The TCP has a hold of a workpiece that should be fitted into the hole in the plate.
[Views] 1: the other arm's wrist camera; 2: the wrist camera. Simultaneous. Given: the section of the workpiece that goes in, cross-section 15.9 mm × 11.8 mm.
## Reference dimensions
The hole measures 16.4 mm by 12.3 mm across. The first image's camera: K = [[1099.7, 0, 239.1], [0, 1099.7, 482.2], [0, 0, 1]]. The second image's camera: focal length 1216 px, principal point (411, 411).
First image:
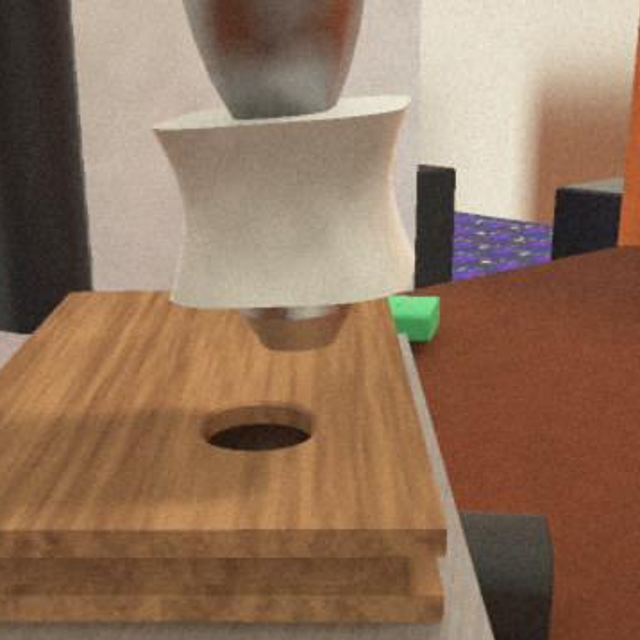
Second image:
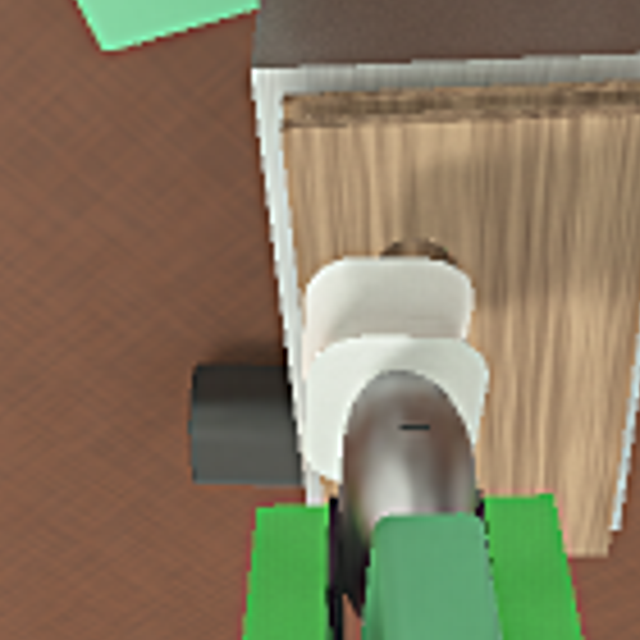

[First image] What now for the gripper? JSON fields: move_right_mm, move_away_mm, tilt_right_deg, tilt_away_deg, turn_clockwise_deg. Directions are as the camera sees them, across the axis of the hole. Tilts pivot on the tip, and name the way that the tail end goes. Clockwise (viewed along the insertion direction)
{"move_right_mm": -4.9, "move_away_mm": 5.6, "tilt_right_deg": 3, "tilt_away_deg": 0, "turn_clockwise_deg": -7}
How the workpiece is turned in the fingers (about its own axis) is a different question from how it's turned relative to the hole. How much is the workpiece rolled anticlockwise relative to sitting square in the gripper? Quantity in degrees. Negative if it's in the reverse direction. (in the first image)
-7
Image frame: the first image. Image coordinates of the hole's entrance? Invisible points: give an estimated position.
(258, 424)
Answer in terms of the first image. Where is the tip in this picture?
(300, 338)
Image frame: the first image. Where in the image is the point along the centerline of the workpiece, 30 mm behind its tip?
(281, 32)
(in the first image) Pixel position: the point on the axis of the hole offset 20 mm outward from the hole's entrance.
(253, 248)
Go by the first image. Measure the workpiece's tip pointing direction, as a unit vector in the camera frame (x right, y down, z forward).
[0.08, 0.92, 0.38]
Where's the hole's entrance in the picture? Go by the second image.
(415, 283)
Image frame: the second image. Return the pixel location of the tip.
(382, 304)
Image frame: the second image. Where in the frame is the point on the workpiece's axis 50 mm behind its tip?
(411, 577)
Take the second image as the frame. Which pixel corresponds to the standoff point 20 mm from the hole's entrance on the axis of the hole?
(420, 369)
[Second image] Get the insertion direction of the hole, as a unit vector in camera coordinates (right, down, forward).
[-0.04, -0.70, 0.71]
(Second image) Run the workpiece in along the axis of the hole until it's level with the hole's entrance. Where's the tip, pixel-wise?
(381, 256)
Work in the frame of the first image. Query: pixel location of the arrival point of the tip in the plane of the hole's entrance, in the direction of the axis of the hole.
(302, 440)
